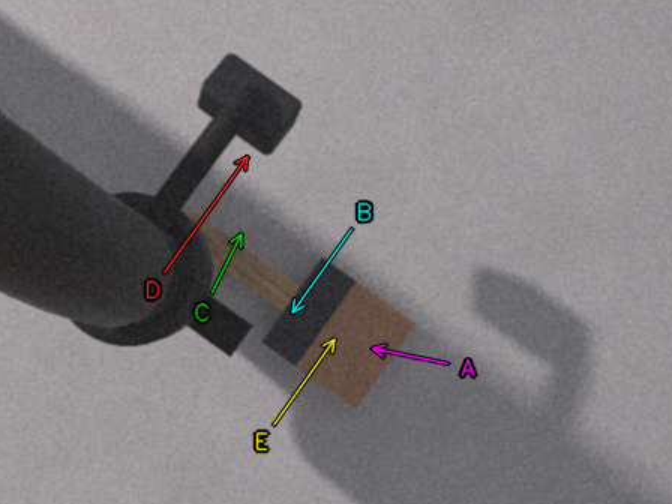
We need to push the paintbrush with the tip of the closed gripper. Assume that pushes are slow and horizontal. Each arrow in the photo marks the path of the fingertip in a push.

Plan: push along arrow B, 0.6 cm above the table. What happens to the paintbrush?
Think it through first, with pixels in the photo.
The push goes from (351, 229) to (292, 312).
In the photo, it goes mostly down.
The center of mass is at (299, 304).
The push's line passes through the center of mass.
Pushing down, through the center of mass, slides it with almost no turn.
Answer: It slides along with almost no turn.
